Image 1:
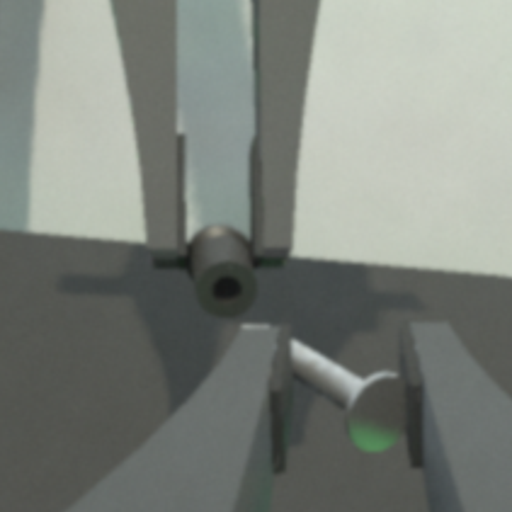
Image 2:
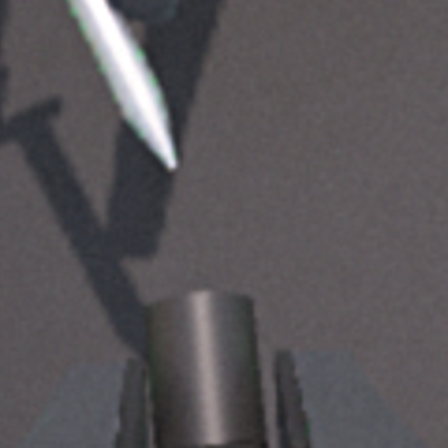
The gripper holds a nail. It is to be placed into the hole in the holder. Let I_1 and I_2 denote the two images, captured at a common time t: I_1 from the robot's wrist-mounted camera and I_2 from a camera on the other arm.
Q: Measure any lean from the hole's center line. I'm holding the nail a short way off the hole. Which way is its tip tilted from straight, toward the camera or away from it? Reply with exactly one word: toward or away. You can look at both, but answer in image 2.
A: away

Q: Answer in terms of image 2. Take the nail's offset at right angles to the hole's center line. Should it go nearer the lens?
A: Yes

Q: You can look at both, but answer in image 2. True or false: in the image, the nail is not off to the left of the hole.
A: False

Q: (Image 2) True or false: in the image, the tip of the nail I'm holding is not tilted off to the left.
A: True

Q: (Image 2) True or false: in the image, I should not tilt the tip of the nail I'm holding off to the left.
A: False

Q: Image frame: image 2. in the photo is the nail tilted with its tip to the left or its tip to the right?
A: right
